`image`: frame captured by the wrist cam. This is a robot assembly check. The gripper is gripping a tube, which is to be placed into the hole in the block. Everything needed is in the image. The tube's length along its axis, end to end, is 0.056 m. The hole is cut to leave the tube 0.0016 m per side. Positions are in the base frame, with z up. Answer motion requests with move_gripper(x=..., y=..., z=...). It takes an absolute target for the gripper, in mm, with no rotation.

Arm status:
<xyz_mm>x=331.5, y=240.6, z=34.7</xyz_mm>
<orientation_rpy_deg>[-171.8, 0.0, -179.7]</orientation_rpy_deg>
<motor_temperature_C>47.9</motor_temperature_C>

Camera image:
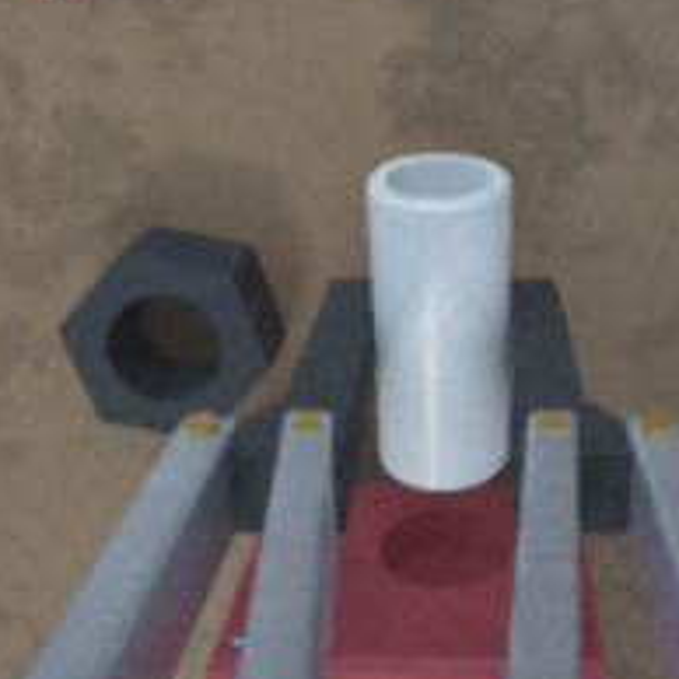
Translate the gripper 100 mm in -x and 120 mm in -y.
move_gripper(x=231.5, y=120.6, z=34.7)
